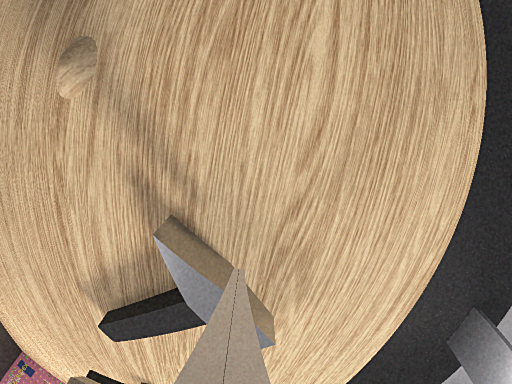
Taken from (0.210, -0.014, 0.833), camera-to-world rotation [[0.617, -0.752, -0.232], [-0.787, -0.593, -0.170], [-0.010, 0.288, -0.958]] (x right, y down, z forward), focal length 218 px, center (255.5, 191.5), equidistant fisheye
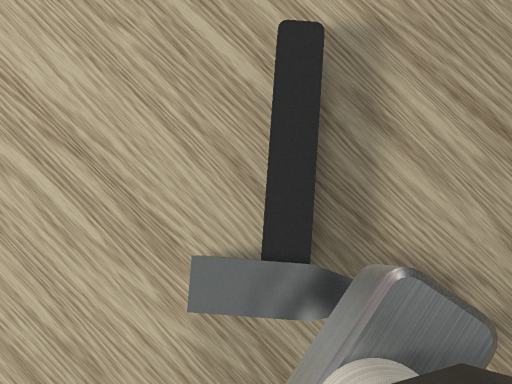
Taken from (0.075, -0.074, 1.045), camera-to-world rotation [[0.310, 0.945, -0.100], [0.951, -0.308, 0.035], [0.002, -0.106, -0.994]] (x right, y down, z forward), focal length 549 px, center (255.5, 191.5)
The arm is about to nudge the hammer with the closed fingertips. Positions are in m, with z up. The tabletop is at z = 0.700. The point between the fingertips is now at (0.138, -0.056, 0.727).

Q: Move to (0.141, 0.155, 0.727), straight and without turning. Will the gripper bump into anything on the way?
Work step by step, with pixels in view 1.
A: Path of the gripper's tip: (239, 271) to (30, 89)
Height above the table: 0.027 m to 0.027 m
Nothing is in the way.
Answer: No

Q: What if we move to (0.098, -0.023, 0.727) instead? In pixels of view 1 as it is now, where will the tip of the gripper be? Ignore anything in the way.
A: (165, 280)

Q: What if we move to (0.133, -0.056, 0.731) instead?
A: (233, 281)
